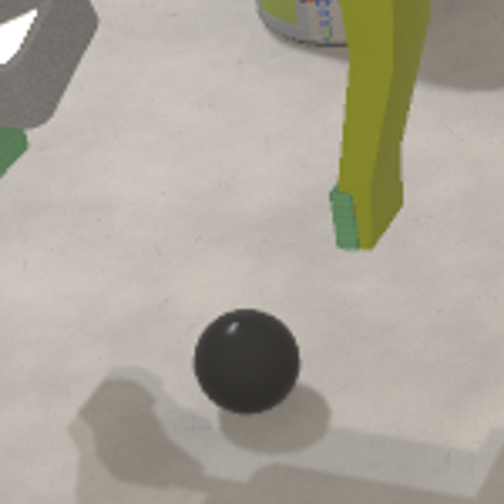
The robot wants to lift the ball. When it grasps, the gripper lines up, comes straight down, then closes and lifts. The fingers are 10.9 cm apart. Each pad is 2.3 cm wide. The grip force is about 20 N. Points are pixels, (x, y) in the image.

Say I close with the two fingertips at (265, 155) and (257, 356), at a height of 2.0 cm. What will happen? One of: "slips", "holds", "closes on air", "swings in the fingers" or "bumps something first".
bumps something first
